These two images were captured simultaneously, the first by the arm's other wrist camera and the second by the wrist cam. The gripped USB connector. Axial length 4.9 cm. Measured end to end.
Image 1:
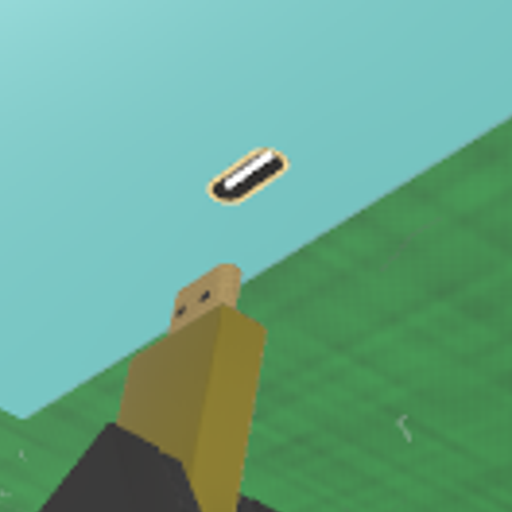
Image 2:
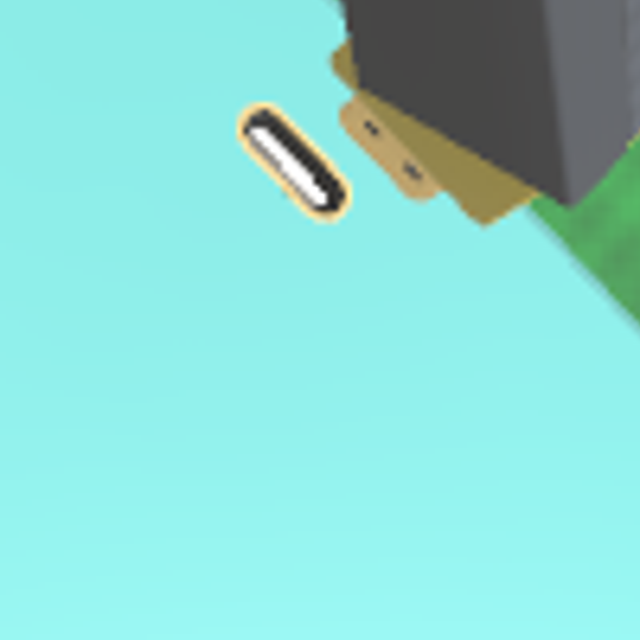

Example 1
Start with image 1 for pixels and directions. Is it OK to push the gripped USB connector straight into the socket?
Not yet. Shift the gripped USB connector 1.6 mm right and 2.7 mm to the near side. Then slide it straight in.
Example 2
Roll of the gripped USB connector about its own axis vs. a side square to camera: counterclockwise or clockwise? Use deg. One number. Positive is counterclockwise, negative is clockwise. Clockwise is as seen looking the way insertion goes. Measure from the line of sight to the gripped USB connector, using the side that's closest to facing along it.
-32
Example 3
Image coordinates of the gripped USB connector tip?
(209, 282)
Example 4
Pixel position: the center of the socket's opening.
(247, 176)
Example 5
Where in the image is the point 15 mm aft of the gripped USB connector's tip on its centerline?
(182, 414)
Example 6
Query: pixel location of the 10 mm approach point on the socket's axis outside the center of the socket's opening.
(231, 257)
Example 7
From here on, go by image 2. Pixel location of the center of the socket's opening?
(294, 162)
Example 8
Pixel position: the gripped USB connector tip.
(386, 151)
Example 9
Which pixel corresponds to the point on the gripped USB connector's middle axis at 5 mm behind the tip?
(415, 131)
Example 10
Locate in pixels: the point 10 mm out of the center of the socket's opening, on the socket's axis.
(346, 122)
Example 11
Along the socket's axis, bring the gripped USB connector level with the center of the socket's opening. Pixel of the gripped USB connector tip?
(326, 195)
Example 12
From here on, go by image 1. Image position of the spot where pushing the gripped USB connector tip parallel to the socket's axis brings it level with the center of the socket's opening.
(227, 191)
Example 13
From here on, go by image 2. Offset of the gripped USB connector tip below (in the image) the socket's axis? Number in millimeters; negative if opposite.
2.0
